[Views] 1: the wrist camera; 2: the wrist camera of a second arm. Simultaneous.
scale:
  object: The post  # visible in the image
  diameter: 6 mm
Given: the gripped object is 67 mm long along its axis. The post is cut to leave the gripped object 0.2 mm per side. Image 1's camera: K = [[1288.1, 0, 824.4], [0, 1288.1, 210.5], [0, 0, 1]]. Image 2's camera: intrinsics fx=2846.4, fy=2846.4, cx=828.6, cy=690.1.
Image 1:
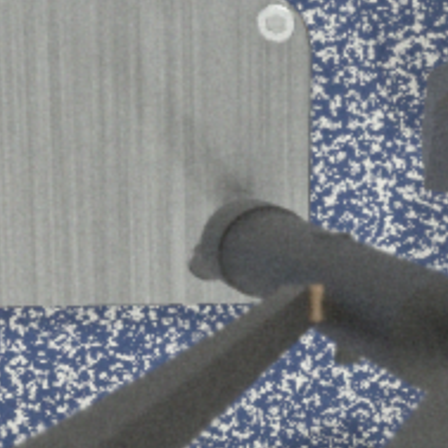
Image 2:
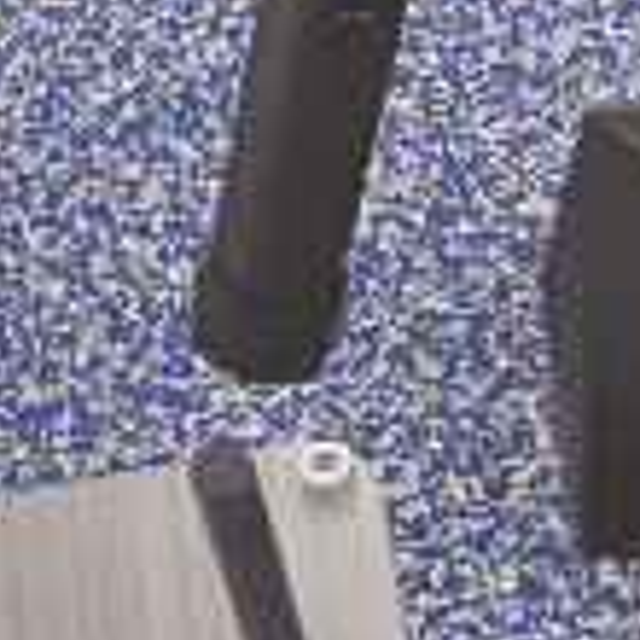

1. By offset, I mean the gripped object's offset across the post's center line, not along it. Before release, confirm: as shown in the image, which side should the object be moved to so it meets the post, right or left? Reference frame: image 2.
Left

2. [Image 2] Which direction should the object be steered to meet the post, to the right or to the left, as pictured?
It should be steered to the left.

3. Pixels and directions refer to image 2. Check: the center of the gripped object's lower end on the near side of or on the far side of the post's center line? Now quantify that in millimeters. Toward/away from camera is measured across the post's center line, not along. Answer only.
far side, 5 mm

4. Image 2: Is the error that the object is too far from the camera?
Yes

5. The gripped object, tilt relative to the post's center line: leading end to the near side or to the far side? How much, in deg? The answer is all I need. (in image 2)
near side, 2 degrees

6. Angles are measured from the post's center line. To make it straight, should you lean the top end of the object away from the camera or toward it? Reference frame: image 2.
toward

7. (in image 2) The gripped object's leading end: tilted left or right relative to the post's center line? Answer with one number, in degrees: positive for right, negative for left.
-20

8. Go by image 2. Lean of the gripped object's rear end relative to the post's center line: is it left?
no
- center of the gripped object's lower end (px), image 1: (248,243)
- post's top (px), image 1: (209,262)
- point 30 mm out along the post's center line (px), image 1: (183,317)
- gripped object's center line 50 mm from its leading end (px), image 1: (380,306)
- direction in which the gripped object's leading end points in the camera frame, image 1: [-0.64, -0.12, 0.76]
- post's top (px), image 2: (220,467)
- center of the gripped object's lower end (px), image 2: (260,337)
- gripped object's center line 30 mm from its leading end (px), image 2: (319,64)
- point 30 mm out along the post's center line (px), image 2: (149,235)
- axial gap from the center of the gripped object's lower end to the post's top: 10 mm
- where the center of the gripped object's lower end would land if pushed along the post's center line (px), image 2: (280,412)
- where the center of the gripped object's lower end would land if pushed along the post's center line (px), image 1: (253,228)
